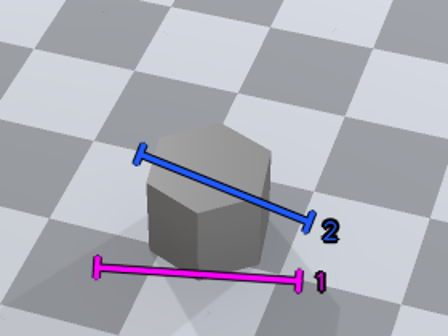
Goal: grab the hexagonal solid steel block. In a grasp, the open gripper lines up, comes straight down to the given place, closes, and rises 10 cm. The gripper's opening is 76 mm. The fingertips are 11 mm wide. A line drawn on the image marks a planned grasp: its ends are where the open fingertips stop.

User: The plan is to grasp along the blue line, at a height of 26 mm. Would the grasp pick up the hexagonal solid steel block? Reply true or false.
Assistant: true
